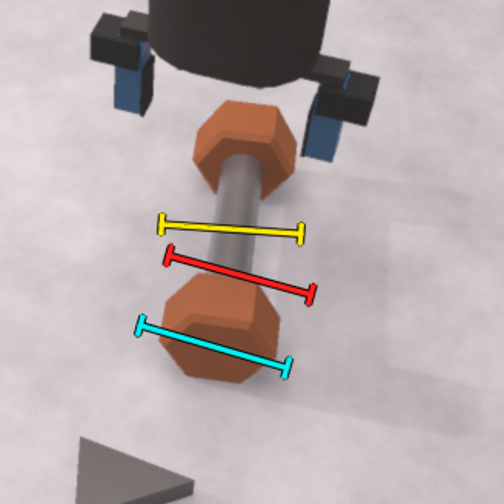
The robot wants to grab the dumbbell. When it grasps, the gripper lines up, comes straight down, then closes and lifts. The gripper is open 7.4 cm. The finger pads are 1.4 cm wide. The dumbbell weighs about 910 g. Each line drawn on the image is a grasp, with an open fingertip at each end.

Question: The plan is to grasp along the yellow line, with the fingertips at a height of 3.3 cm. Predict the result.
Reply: It slips out of the fingers as they lift.
